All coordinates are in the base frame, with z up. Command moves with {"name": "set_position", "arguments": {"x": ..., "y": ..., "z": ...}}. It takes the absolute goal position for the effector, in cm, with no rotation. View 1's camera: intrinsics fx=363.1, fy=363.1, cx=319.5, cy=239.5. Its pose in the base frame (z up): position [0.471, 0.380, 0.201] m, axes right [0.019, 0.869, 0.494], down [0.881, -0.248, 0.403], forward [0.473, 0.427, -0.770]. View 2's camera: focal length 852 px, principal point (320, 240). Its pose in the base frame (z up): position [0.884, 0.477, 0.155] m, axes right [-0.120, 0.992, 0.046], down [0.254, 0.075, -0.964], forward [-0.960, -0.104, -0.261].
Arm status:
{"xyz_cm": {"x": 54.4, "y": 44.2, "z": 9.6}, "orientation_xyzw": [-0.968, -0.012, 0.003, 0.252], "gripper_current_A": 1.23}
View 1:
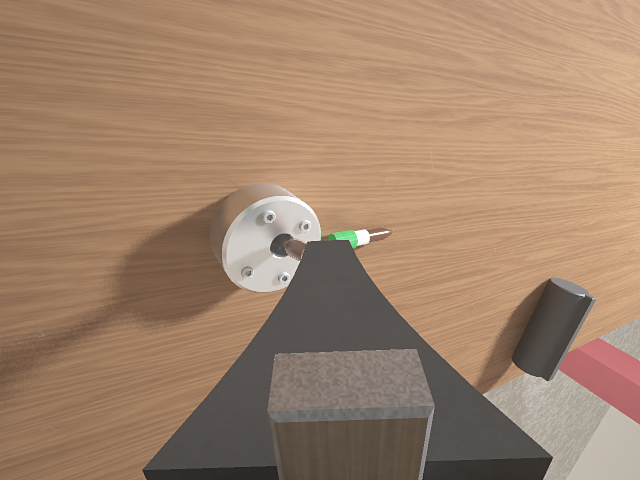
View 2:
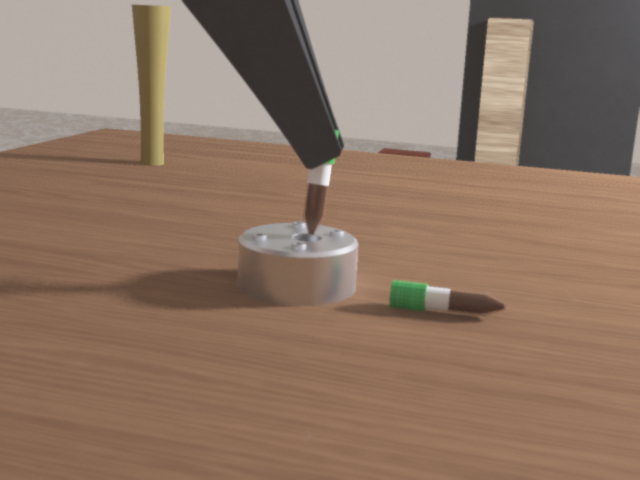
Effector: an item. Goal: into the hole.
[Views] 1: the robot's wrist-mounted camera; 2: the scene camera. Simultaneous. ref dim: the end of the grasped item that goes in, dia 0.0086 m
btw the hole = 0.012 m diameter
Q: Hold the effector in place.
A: {"name": "set_position", "arguments": {"x": 54.4, "y": 44.2, "z": 9.6}}

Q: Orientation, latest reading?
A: [-0.968, -0.012, 0.003, 0.252]
